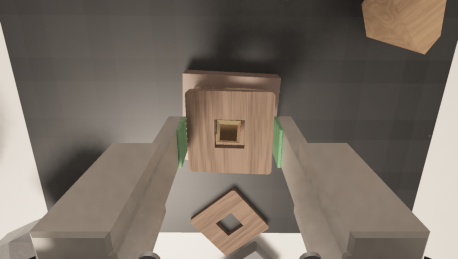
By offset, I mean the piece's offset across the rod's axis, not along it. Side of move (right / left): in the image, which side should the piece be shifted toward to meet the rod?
Left

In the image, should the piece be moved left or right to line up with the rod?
Left

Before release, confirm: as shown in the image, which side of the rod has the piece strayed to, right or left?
Right

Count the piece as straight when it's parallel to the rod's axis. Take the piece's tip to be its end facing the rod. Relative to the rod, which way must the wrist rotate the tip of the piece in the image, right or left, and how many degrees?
Left, 5 degrees

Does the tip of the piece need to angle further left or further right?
Further left

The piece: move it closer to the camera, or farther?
Farther

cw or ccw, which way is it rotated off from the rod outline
ccw

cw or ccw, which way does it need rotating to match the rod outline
cw

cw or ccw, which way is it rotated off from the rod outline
ccw
